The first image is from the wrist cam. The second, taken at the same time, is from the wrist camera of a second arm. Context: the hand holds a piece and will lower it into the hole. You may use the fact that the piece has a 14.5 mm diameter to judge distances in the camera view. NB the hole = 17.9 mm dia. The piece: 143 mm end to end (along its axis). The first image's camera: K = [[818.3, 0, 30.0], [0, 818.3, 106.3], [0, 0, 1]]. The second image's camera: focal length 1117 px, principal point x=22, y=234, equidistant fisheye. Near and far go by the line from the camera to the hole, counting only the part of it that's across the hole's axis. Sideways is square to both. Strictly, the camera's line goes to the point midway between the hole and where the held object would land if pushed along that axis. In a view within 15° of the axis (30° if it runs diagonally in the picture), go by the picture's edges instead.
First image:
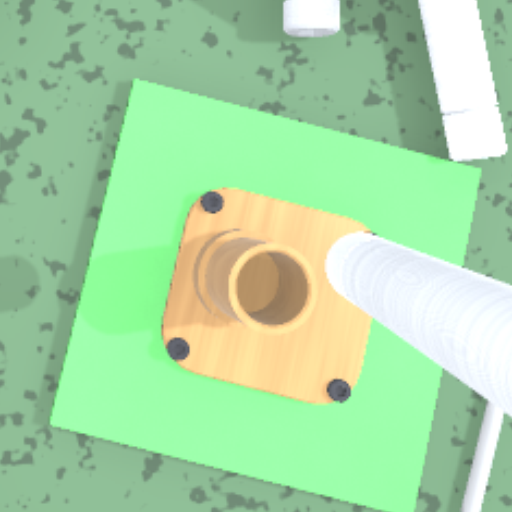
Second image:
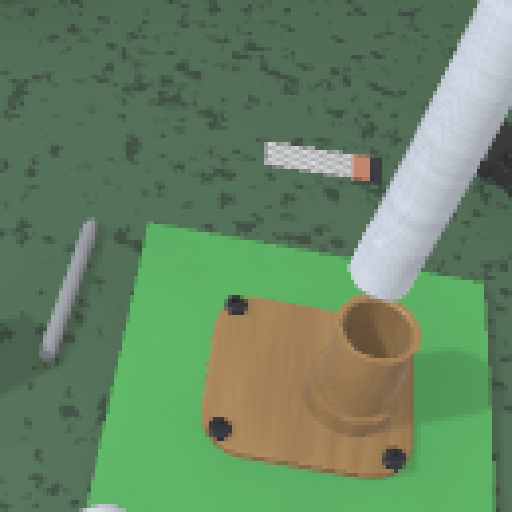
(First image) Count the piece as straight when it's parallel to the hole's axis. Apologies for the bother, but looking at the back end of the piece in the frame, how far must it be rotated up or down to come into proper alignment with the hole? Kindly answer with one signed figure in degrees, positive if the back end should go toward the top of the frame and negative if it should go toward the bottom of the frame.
+5.3°
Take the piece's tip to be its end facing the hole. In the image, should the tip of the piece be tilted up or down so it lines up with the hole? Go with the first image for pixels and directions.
down
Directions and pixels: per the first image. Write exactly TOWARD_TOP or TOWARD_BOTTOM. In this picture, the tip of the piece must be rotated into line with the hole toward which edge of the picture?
TOWARD_BOTTOM
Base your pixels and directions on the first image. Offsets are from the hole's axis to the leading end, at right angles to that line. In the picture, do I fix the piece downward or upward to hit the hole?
Fix it downward in the picture.
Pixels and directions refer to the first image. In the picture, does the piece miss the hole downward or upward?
It misses upward in the picture.
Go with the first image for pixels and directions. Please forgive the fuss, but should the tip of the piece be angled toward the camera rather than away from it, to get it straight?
Yes
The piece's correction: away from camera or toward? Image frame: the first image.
Toward the camera.
